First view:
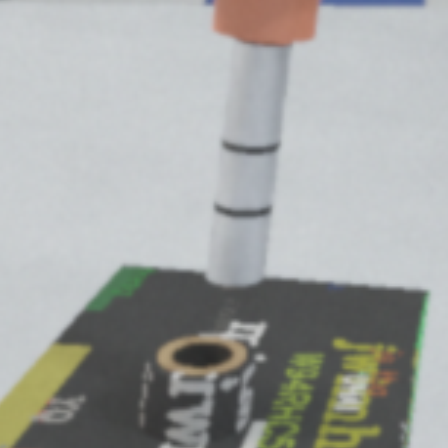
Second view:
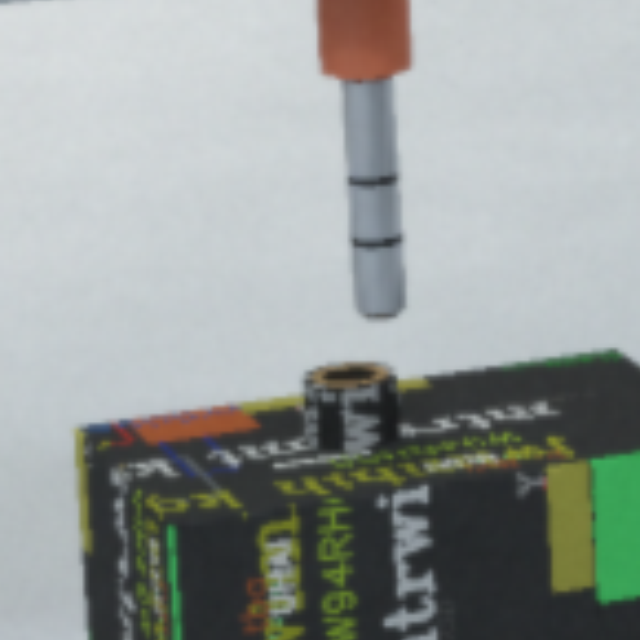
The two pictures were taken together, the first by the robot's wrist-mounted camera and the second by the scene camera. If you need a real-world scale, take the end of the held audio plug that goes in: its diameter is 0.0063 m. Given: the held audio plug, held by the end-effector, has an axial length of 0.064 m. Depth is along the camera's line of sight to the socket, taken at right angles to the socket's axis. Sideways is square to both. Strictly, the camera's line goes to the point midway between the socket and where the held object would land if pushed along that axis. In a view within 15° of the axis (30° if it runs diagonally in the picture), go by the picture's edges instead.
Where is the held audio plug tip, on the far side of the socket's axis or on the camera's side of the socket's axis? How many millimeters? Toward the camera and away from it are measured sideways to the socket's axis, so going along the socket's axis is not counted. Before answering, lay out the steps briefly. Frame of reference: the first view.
The first view: tip at (234, 282), socket at (202, 355)
The second view: tip at (381, 315), socket at (349, 375)
Let g be the gap along the axis, d the offset away from the first view's camera, and s the offset to the right in the first view
s ≈ 2.5 mm
In the first view it looks 8.0 mm out along the axis: 0.9 g + 0.44 d = 8.0
In the second view it looks 4.1 mm across the axis (right is positive): 0.89 d + 0.46 s = 4.1
Solving: g = 7.3 mm, d = 3.3 mm
So: Far side, 3.3 mm
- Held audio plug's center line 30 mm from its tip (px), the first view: (264, 32)
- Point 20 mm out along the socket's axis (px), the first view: (221, 186)
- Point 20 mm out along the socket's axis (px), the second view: (340, 212)
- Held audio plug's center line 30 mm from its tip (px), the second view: (366, 69)
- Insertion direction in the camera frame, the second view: [0.05, 0.99, 0.15]
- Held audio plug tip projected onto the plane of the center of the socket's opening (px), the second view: (384, 374)
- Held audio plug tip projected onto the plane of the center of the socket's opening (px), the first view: (227, 341)
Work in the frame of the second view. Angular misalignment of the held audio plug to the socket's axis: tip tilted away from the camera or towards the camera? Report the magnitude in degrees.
0 degrees
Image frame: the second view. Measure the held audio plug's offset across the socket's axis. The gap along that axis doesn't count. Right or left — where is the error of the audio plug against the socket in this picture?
Right
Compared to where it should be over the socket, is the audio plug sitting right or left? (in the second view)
right
